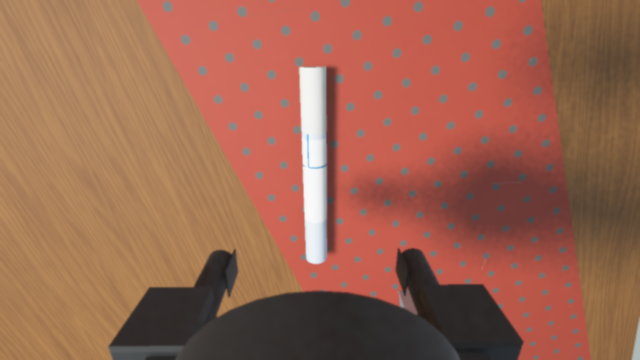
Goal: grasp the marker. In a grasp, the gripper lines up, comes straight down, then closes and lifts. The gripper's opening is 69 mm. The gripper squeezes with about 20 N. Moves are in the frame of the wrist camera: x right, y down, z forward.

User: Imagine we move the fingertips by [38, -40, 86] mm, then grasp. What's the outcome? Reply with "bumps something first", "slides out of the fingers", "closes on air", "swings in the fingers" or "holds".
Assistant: bumps something first
